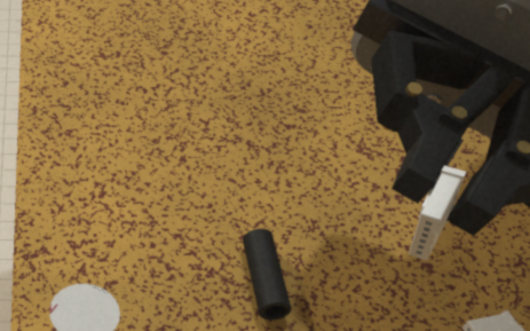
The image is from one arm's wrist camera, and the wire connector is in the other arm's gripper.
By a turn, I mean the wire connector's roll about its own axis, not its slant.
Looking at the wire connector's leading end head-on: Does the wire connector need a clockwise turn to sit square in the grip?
Yes
